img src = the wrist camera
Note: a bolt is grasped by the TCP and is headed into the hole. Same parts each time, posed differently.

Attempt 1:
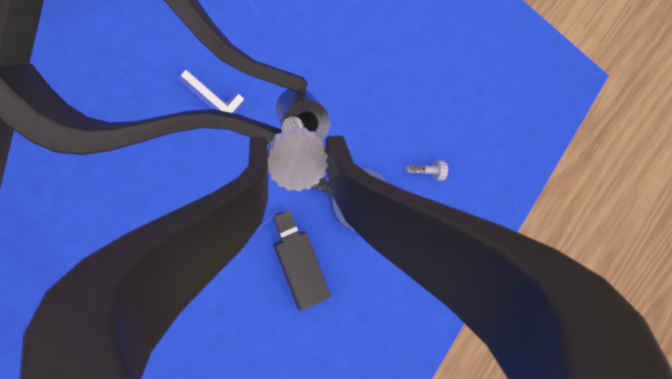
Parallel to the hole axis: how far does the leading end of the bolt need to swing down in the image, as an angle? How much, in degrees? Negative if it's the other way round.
+5

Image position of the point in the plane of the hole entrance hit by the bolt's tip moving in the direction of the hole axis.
(291,124)

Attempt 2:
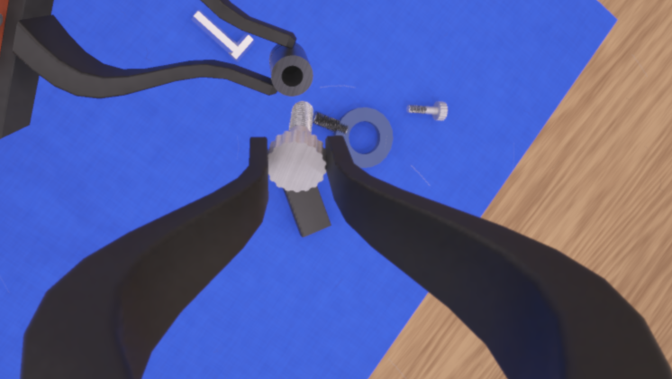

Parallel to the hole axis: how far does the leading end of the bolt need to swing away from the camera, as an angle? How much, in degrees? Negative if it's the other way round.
+8

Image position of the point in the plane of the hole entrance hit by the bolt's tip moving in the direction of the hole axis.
(294,81)

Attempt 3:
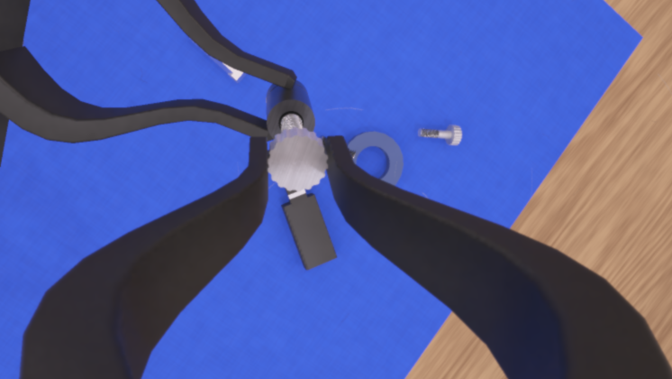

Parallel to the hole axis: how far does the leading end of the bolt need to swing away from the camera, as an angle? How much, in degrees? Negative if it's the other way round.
0

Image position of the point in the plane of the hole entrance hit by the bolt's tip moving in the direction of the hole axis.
(291,122)

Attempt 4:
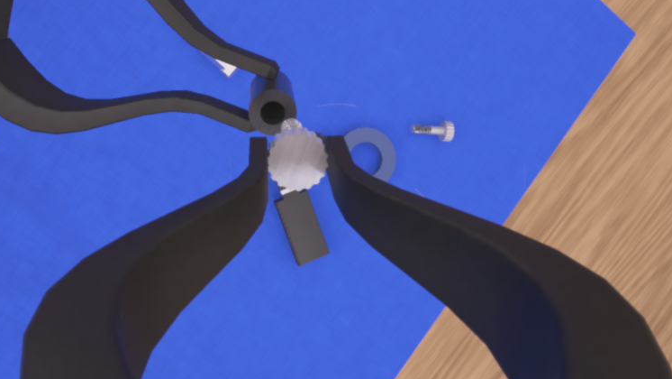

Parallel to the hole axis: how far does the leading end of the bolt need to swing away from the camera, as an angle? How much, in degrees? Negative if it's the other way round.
-3

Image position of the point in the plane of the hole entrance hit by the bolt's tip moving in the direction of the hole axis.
(290,125)

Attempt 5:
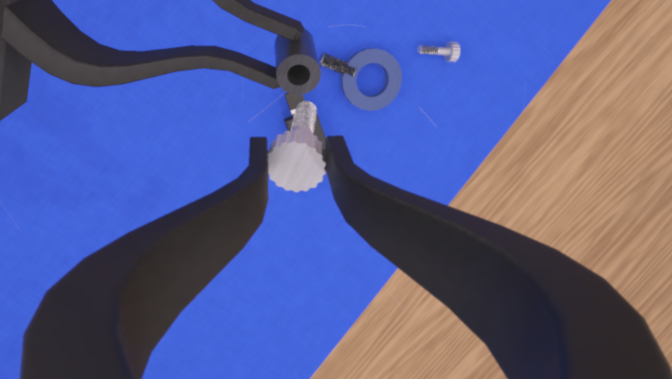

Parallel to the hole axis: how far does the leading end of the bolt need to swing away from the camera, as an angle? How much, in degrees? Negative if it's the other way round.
-2

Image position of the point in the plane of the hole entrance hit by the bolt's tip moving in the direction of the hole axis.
(301,78)

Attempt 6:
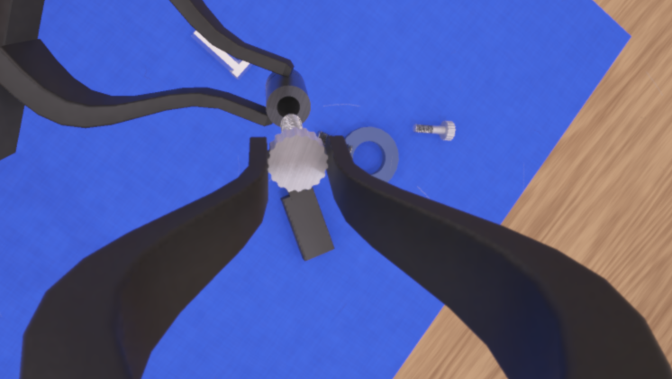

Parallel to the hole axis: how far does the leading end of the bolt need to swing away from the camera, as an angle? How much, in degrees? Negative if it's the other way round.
0

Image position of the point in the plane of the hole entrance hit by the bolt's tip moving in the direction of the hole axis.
(288,108)

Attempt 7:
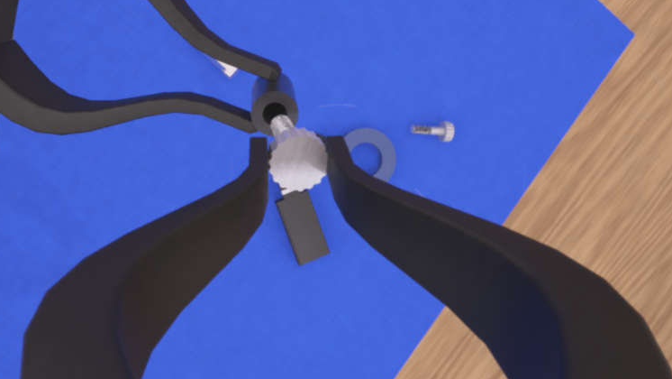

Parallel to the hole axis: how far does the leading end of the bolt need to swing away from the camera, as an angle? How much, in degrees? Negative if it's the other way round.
0

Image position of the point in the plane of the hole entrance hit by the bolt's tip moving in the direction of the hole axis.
(280,120)

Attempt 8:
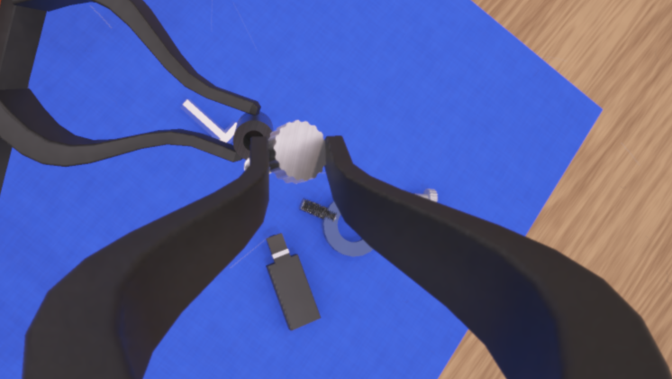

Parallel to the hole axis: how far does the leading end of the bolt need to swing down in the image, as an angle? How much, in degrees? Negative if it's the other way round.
-20

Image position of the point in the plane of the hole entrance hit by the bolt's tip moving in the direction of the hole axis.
(254,147)
